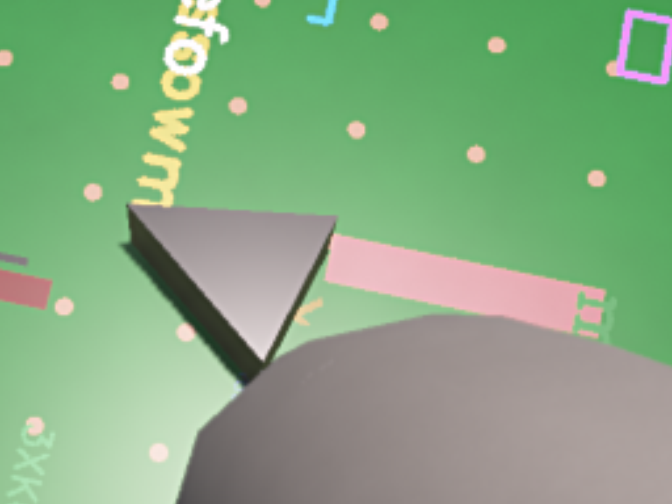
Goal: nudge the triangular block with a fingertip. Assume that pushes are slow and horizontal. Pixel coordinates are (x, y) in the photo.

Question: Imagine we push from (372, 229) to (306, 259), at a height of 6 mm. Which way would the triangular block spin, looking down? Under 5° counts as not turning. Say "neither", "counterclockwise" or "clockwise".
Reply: neither
